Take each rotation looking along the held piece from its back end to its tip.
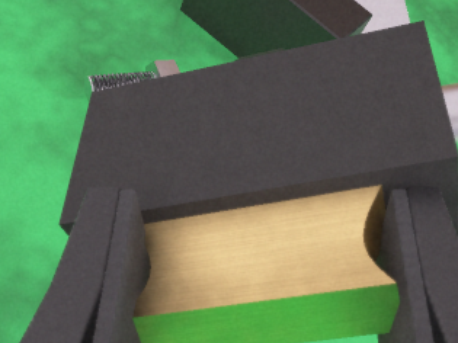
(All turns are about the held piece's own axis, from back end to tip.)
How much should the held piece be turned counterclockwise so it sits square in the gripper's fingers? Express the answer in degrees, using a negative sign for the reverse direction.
-15
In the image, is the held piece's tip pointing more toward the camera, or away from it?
Away
